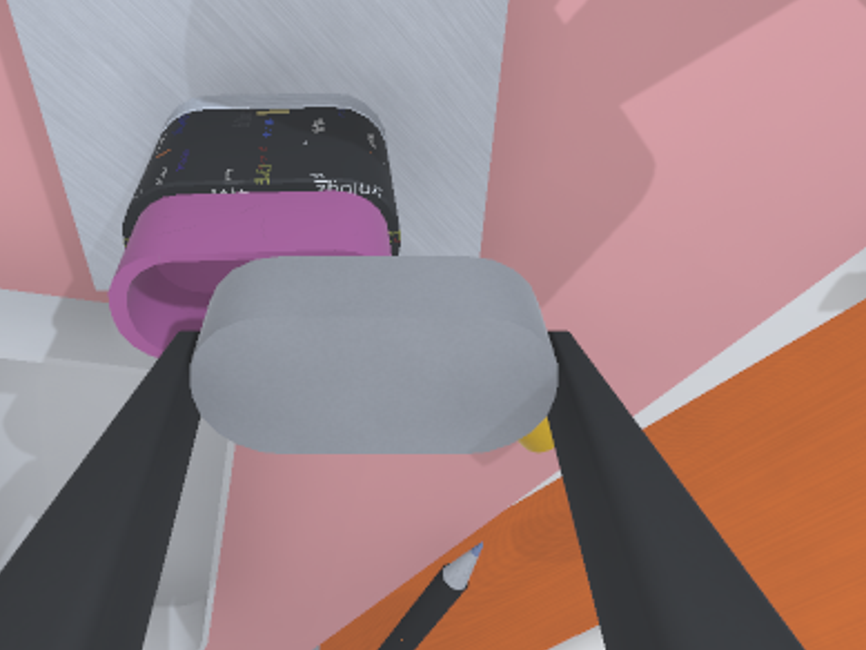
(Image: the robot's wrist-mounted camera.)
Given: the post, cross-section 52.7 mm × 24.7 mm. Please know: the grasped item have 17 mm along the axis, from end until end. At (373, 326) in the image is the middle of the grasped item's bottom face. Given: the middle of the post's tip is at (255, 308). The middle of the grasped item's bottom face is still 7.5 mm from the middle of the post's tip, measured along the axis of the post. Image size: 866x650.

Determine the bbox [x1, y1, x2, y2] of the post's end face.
[109, 250, 396, 361]
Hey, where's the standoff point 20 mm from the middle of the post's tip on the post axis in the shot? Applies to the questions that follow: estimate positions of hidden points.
(245, 383)
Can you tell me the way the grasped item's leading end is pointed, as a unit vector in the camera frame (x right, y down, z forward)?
[0.00, -0.62, 0.78]
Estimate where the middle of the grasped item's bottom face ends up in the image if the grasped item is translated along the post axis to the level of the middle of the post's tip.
(371, 301)
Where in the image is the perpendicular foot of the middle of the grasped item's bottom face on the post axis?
(252, 334)
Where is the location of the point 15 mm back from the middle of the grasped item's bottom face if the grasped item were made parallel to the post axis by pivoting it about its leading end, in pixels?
(378, 384)
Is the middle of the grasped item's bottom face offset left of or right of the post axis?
Right
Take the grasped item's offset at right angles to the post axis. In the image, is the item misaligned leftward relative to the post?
No
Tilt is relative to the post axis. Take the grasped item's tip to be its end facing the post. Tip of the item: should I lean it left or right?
Left.
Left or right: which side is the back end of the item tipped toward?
Left
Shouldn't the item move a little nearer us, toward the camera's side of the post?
No
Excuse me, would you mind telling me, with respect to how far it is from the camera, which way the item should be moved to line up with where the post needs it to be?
Farther from the camera
